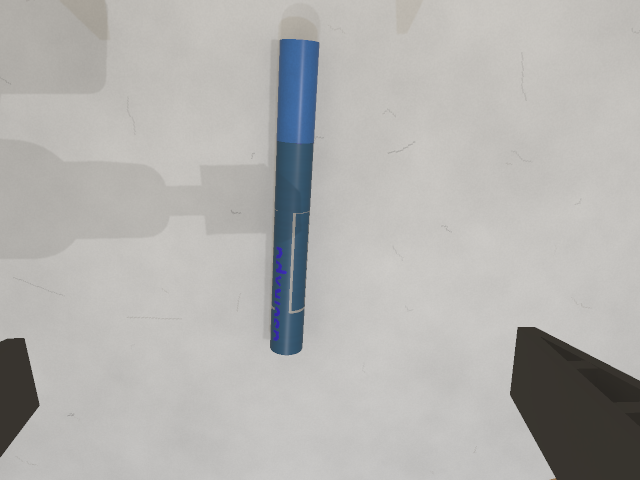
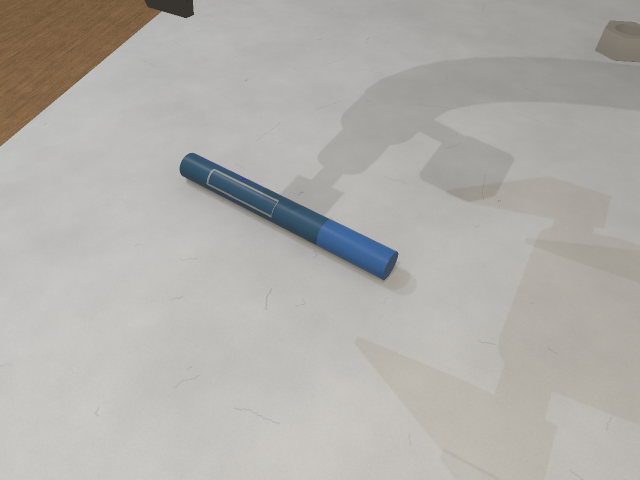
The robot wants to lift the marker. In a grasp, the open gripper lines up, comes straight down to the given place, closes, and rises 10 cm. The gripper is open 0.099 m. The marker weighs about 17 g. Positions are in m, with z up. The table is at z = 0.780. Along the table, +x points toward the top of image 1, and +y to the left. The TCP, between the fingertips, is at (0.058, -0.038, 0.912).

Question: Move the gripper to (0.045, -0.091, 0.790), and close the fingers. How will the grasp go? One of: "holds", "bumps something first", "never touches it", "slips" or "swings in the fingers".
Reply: bumps something first

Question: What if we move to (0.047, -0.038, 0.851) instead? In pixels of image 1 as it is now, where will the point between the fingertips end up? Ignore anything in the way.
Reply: (290, 294)

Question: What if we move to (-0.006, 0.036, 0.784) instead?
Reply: (150, 337)

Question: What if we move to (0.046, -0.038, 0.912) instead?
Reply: (274, 415)

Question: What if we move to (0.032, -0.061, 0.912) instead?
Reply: (383, 470)

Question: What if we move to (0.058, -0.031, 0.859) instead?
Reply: (265, 272)

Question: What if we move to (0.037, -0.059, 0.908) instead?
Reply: (370, 437)
